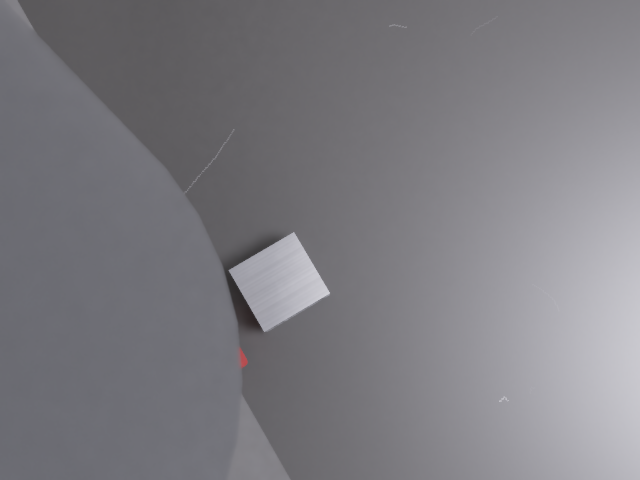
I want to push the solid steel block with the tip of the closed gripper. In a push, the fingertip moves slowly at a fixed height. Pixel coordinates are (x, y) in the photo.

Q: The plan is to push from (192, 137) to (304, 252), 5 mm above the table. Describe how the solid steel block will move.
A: It slides, and turns clockwise by about 35° (seen from above).
